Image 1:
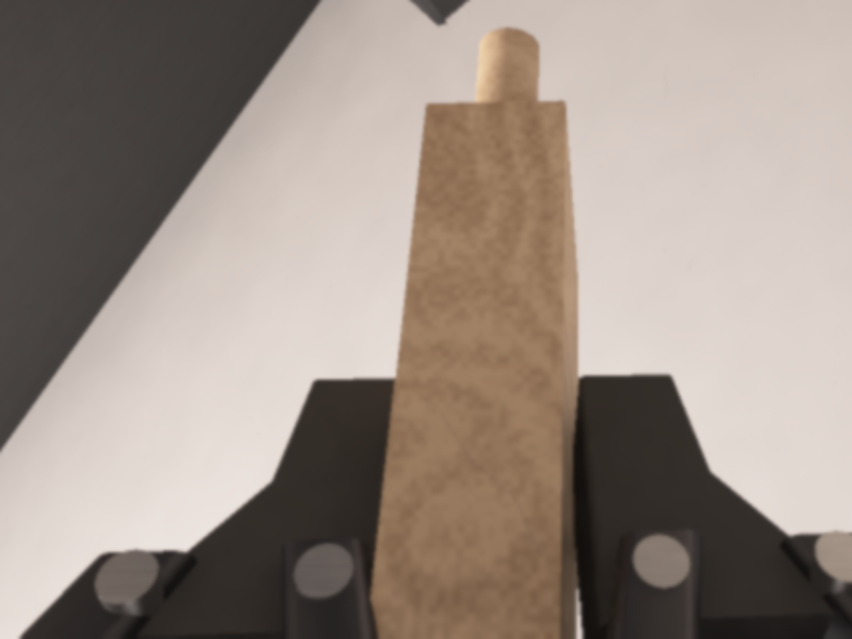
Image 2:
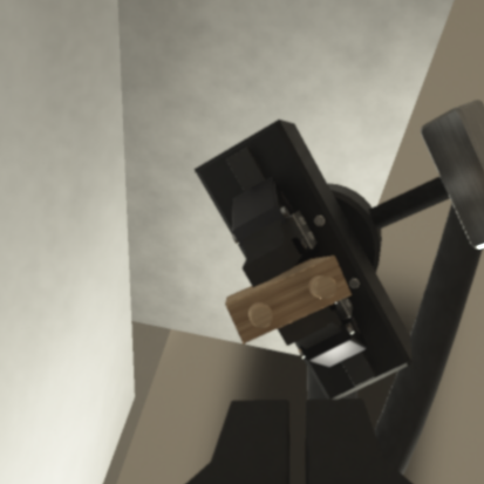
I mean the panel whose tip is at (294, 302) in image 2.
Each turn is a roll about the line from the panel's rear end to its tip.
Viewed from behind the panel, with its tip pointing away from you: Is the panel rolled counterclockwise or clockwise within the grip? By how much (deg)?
6° counterclockwise
